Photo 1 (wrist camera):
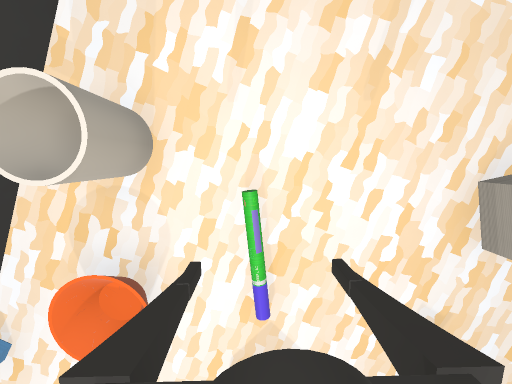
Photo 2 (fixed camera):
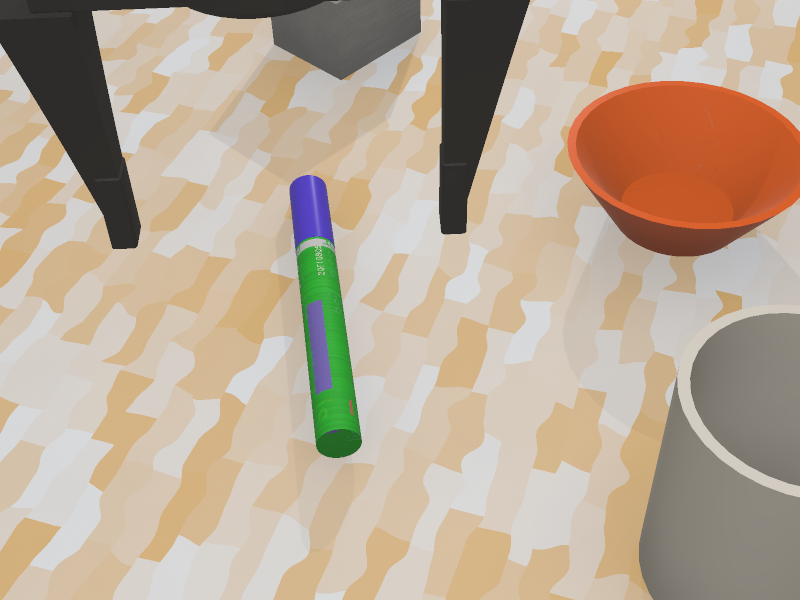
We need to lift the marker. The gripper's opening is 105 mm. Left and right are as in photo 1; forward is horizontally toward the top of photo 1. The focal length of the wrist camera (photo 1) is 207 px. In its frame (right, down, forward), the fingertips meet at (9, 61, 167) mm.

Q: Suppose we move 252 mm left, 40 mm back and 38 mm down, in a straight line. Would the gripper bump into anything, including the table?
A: Yes.
